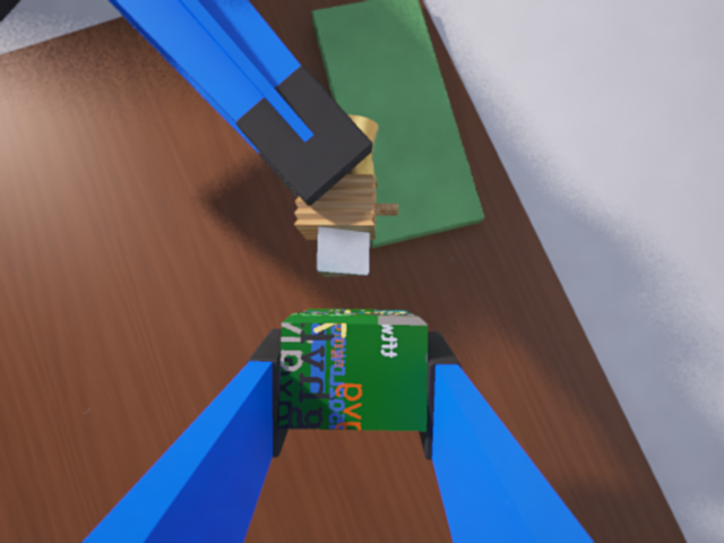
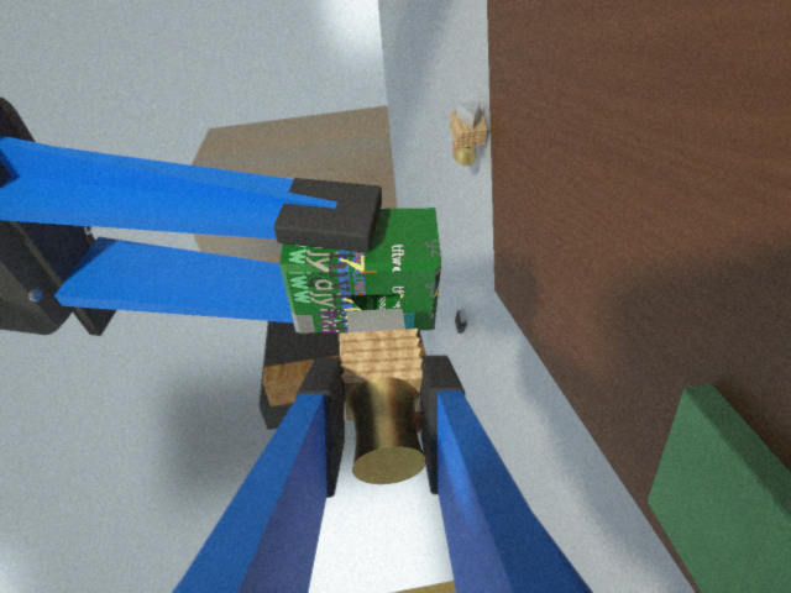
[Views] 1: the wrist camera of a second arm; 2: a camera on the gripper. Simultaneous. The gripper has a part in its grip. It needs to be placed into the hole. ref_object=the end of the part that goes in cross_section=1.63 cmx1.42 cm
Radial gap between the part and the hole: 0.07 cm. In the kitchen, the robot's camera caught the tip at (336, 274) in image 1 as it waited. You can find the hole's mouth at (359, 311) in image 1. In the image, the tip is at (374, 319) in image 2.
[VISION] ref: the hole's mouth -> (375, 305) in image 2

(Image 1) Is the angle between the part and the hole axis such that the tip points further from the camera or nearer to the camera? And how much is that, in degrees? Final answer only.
Nearer, 5°
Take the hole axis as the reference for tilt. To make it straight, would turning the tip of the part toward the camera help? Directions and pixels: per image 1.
No
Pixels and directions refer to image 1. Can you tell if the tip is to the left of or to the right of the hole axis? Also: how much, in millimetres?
Left, 7.0 mm
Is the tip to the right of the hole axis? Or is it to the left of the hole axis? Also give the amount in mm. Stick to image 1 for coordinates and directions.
Left, 7.0 mm
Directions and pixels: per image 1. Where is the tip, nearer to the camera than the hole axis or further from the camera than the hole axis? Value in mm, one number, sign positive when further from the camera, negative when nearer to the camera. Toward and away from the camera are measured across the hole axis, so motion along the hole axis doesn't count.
-0.1
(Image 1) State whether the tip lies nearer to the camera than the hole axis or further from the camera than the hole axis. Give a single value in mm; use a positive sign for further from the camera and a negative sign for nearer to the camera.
-0.1
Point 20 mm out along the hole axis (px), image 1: (360, 244)
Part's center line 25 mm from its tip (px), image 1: (338, 192)
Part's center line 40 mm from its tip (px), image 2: (387, 445)
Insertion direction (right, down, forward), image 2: [-0.03, -0.77, 0.64]
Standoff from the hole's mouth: 10.9 mm
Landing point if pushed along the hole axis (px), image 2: (374, 291)
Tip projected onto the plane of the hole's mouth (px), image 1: (335, 311)
